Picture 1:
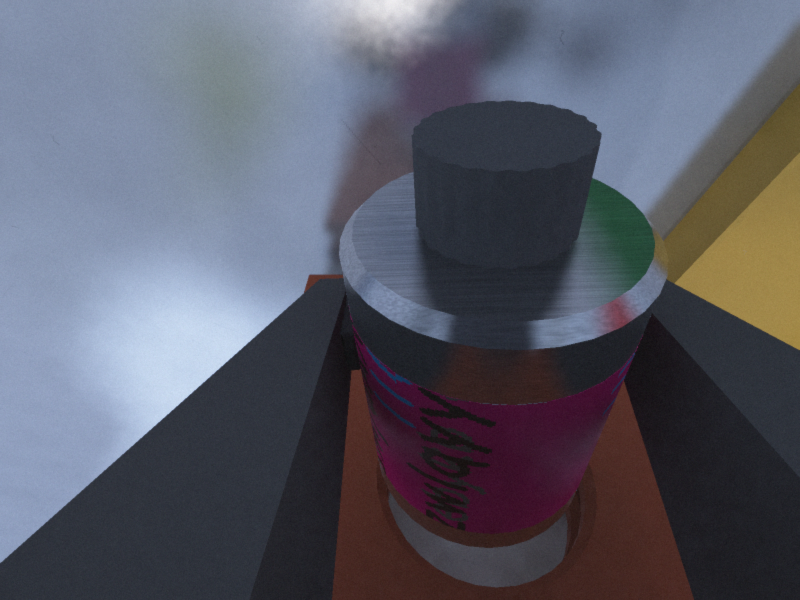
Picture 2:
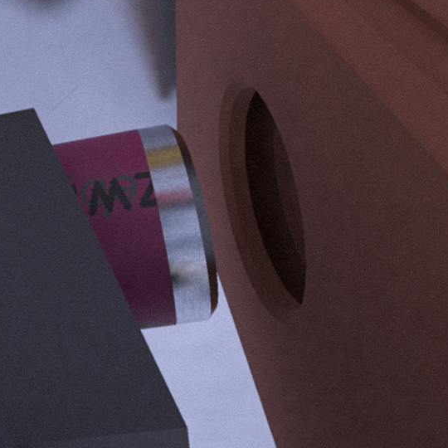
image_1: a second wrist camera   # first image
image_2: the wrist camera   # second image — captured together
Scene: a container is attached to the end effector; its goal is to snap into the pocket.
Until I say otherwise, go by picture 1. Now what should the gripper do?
Tilt the container's back end 3° right, pivoting on its leading end. Shift the container 2.8 mm right and 1.7 mm away from the camera. Then slide it straight in.
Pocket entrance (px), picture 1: x=483, y=469
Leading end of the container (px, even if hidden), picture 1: x=475, y=444
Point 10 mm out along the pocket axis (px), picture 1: x=488, y=447
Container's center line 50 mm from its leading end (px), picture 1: x=492, y=259
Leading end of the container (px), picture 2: x=193, y=217
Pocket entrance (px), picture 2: x=252, y=197
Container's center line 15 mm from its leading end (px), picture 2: x=125, y=228
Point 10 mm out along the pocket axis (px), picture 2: x=205, y=203
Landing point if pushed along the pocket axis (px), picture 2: x=253, y=209
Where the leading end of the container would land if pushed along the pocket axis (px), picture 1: x=470, y=473
